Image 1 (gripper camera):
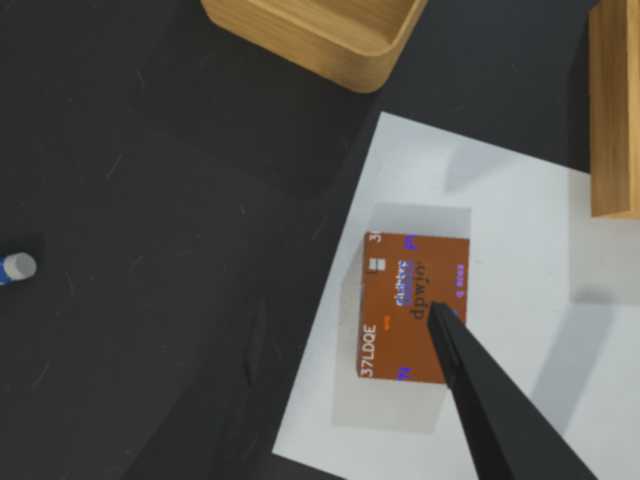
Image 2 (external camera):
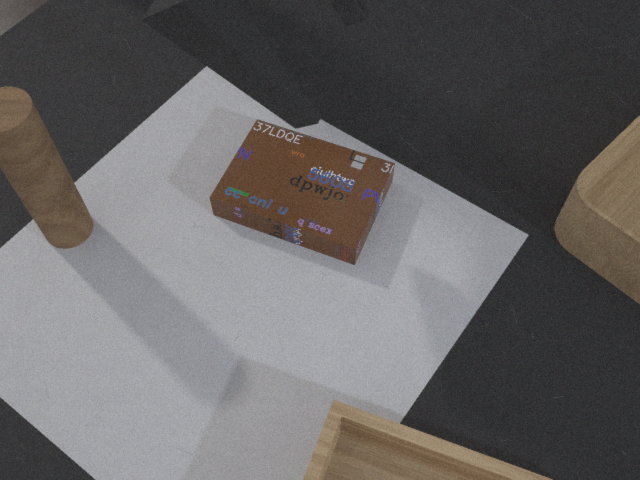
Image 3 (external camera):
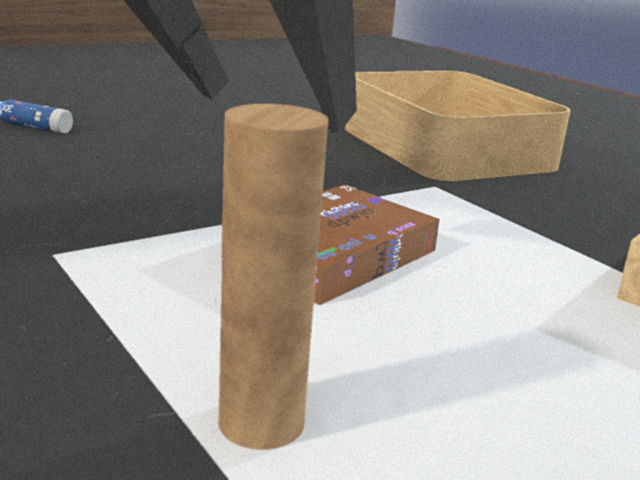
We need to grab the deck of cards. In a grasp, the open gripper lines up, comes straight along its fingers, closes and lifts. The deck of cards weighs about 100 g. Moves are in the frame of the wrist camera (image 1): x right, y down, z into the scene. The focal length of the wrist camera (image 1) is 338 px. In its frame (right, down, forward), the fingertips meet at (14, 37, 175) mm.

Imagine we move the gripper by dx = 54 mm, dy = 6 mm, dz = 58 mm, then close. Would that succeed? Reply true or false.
true

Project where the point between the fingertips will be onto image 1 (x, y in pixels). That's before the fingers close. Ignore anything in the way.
(418, 301)

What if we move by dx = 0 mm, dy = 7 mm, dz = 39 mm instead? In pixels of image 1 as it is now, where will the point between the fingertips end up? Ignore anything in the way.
(341, 309)

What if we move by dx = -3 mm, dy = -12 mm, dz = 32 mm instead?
(337, 280)

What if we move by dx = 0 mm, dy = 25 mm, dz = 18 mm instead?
(344, 348)

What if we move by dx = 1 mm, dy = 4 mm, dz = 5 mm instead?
(347, 316)

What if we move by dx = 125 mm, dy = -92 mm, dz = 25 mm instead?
(554, 146)

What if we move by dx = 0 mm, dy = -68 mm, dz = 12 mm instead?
(345, 184)
